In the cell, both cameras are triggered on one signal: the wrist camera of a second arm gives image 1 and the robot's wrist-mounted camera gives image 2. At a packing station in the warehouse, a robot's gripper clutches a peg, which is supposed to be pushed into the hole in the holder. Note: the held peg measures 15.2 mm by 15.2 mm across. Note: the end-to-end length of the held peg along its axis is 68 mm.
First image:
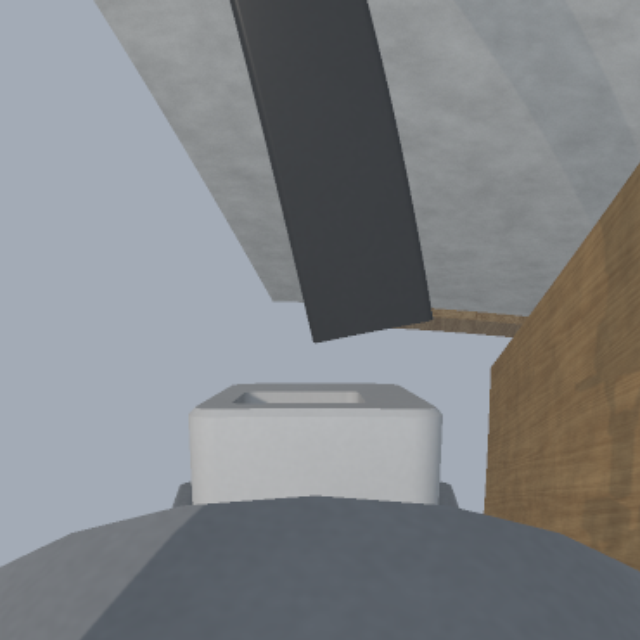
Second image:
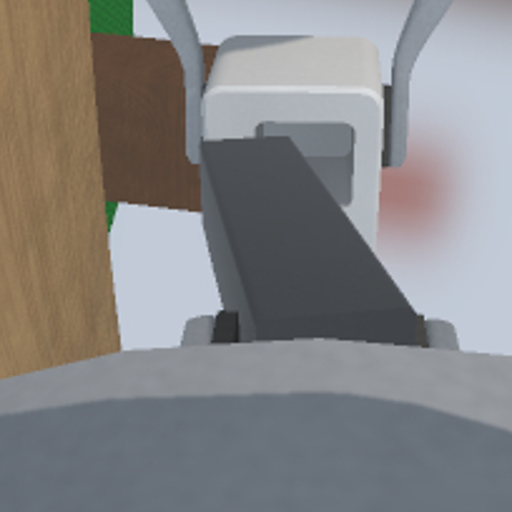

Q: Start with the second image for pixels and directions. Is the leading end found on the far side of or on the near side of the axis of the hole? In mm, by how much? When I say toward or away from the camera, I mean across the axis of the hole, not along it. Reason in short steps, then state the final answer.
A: The second image: leading end at (246, 182), hole at (304, 165)
The first image: leading end at (368, 318), hole at (300, 396)
Let g be the gap along the axis, d the offset away from the second image's camera, and s the offset to the right in the second image
s ≈ -9.4 mm
In the second image it looks 3.3 mm out along the axis: 0.49 g + 0.87 d + 0.05 s = 3.3
In the first image it looks 10.6 mm out along the axis: 1.0 g + 0.09 d + 0.01 s = 10.6
Solving: g = 10.9 mm, d = -1.8 mm
=> 1.8 mm to the near side
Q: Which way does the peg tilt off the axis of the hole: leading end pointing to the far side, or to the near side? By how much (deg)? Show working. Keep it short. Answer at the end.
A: Leading end at (246, 182)
50 mm back along its center line: (301, 306)
If it were straight, that would be at (212, 396)
The difference has a component of 83.7 px to the near side
At about 6.43 px/mm, that's 83.7 / 6.43 = 13.0 mm
Its tail end leans asin(13.0 / 50) = 15° that way, so its leading end points to the far side
=> 15 degrees to the far side
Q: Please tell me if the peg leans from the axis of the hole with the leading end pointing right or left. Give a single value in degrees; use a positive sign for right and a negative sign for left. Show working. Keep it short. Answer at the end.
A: Leading end at (246, 182)
50 mm back along its center line: (301, 306)
If it were straight, that would be at (212, 396)
The difference has a component of 79.2 px right
At about 8.56 px/mm, that's 79.2 / 8.56 = 9.3 mm
Its tail end leans asin(9.3 / 50) = 11° that way, so its leading end points left
=> -11
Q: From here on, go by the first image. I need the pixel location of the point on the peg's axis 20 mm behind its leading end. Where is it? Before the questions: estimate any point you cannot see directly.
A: (337, 172)
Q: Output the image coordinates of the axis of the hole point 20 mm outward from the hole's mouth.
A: (299, 254)
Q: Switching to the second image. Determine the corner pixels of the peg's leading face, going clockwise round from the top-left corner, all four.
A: (198, 140), (291, 135), (292, 223), (202, 229)
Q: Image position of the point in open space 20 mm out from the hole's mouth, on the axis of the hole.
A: (300, 228)
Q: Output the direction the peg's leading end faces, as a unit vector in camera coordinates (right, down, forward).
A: [-0.22, -0.47, 0.85]
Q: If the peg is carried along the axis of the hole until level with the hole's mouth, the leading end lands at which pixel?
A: (251, 151)
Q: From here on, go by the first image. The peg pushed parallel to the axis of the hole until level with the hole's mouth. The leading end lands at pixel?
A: (367, 398)
